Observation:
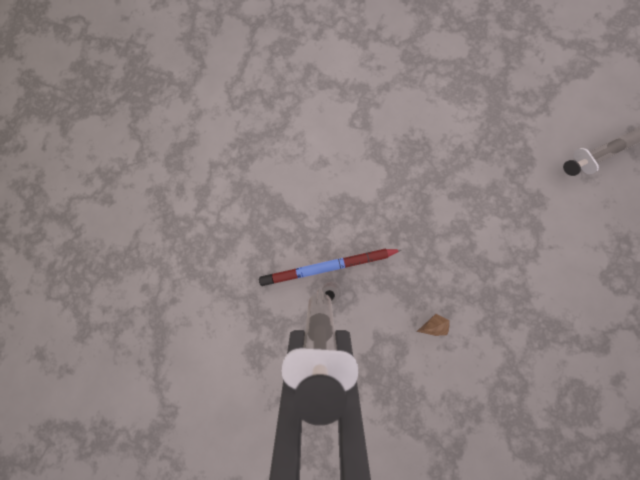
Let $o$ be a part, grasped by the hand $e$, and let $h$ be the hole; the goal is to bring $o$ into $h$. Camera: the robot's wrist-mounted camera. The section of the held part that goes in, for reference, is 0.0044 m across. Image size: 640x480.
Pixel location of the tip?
x=320, y=291

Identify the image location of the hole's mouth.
x=329, y=295

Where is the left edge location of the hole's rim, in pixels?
x=324, y=295

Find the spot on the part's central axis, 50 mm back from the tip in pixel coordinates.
x=320, y=325

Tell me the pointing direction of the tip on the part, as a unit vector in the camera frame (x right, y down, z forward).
[0.00, -0.15, 0.99]

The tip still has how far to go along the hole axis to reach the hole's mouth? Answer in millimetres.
Unclear from nearly end-on: roughly 1 to 21 mm. A look from the side would help.

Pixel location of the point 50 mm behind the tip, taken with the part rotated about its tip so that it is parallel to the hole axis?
x=313, y=296

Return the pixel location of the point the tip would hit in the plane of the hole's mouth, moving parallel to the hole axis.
x=320, y=291

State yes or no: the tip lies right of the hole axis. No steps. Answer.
No

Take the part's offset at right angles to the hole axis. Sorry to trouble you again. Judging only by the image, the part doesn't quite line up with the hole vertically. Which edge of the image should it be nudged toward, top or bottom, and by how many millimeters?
Bottom, 2.8 mm

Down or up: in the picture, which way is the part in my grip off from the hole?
up

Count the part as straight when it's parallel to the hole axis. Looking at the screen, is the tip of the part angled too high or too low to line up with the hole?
Too high

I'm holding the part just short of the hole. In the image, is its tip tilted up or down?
Up

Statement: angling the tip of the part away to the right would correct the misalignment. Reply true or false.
true

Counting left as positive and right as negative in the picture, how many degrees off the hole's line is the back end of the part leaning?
-4°
